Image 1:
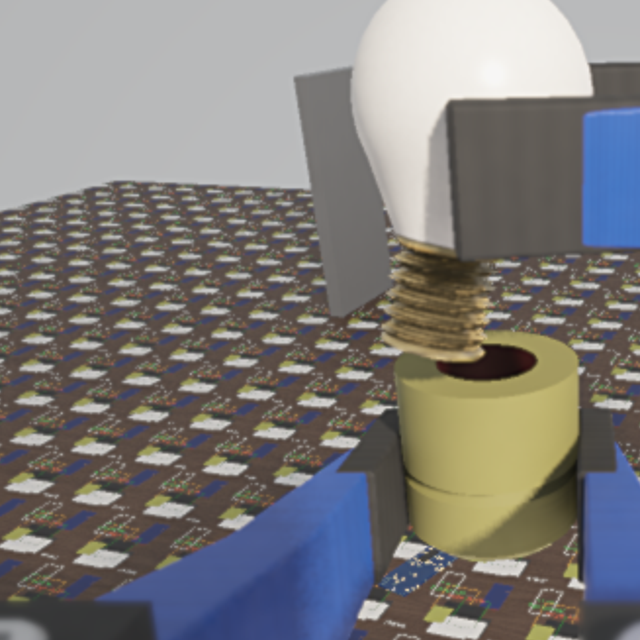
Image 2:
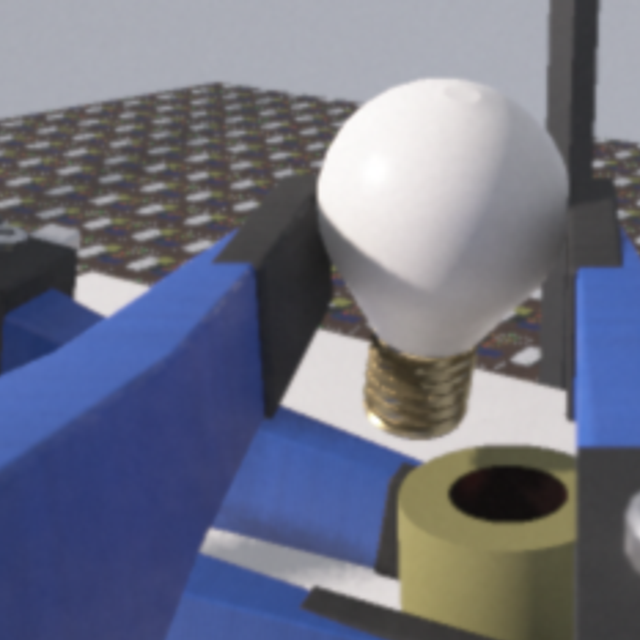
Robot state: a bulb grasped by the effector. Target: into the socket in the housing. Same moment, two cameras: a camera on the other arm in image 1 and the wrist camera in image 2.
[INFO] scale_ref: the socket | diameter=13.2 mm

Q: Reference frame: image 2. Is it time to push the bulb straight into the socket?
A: No. Tilt the bulb's tail end 8° left and 15° to the far side, pivoting on its leading end. Shift the bulb 10.3 mm right and 8.1 mm to the near side. Then slide it straight in.
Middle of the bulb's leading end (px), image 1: (431, 348)
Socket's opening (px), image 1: (486, 361)
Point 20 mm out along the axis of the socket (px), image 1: (478, 204)
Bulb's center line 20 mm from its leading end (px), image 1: (462, 168)
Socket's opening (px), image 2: (508, 493)
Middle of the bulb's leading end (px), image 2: (414, 407)
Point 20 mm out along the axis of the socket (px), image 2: (511, 321)
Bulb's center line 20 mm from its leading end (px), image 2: (436, 261)
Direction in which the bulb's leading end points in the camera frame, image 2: [-0.18, 0.83, 0.52]
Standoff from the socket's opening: 6.5 mm
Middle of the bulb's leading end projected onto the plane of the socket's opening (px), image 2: (414, 459)
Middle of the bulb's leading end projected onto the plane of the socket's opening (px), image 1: (435, 400)
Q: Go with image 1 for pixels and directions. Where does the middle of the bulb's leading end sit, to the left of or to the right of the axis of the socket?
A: Left
